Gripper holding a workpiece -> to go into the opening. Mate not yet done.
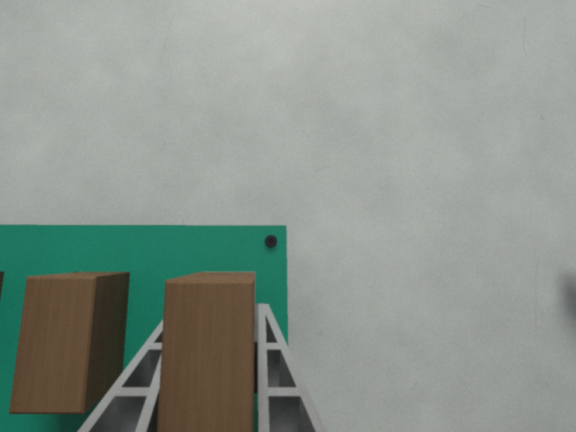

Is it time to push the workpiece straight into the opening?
Yes. It's lined up and straight, so slide it straight in.
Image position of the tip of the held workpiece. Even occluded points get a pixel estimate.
(226, 324)
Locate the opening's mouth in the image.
(225, 325)
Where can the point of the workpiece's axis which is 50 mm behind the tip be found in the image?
(207, 364)
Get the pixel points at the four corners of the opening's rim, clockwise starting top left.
(198, 271), (255, 272), (255, 381), (194, 381)
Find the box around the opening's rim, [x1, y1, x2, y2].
[194, 271, 255, 381]
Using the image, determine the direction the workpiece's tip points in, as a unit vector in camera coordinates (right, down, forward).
[-0.01, 0.22, 0.97]
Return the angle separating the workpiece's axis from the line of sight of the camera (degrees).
10°
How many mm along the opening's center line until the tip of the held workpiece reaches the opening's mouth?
Unclear from nearly end-on: probably 0 to 4 mm. A side view would settle it.
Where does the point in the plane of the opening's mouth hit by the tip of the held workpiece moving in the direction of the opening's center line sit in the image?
(226, 324)
